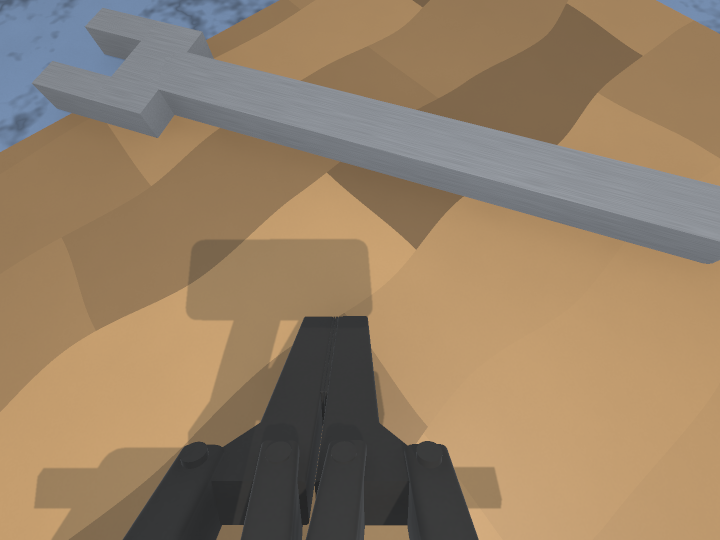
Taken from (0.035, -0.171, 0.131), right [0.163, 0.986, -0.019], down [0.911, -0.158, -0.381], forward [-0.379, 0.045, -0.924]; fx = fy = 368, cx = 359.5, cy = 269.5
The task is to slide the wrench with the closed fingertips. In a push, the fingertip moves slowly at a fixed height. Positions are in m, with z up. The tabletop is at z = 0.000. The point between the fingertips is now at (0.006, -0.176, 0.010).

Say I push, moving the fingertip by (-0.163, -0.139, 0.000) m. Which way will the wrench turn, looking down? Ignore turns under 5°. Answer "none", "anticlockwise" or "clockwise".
none
